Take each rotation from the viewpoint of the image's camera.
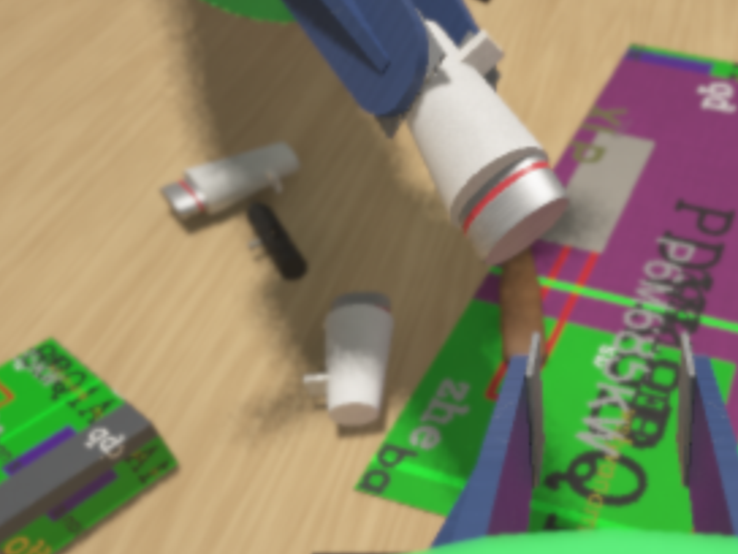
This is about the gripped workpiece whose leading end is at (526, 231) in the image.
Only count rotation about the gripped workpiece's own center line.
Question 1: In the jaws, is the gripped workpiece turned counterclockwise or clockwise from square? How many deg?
17 degrees clockwise
